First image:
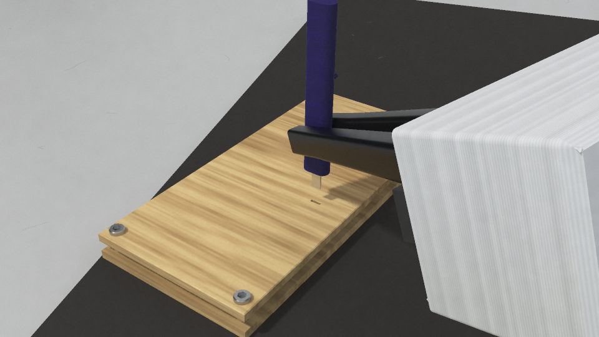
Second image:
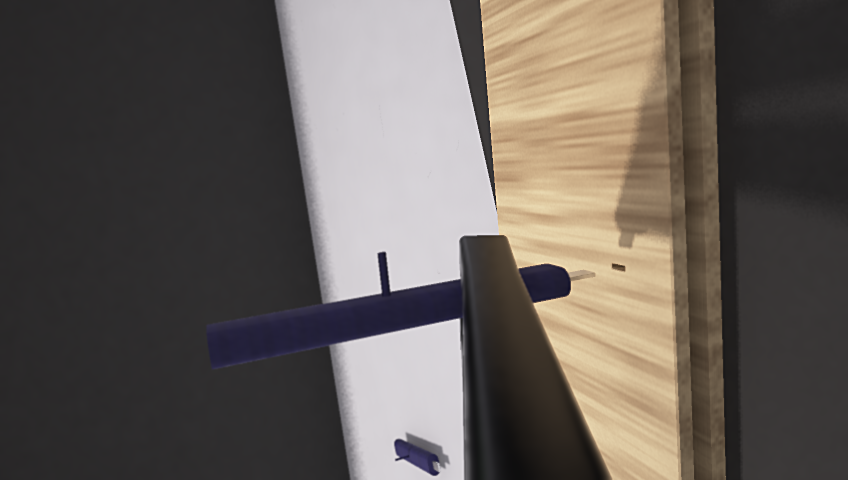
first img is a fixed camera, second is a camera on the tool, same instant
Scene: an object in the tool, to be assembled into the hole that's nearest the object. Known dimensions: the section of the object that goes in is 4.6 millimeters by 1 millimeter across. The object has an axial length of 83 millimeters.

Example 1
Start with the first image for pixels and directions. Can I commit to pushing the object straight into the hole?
Yes. It's lined up and straight, so guide it straight in.

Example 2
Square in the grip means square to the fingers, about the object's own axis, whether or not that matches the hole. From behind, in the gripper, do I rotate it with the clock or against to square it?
with

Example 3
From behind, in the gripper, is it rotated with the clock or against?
against

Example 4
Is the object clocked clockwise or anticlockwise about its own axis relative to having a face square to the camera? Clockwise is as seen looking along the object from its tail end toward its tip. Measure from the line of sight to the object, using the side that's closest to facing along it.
Clockwise
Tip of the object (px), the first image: [316, 187]
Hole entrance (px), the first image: [315, 201]
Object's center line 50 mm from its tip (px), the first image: [319, 82]
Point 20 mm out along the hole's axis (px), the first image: [317, 163]
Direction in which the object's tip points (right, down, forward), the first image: [-0.01, 0.84, 0.55]
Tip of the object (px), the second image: [589, 273]
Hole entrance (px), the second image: [618, 267]
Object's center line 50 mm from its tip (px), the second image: [380, 313]
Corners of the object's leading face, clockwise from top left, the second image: [583, 269], [595, 272], [595, 276], [583, 273]
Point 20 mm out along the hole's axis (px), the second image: [543, 281]
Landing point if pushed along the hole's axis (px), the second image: [618, 267]
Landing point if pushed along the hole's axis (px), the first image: [315, 201]
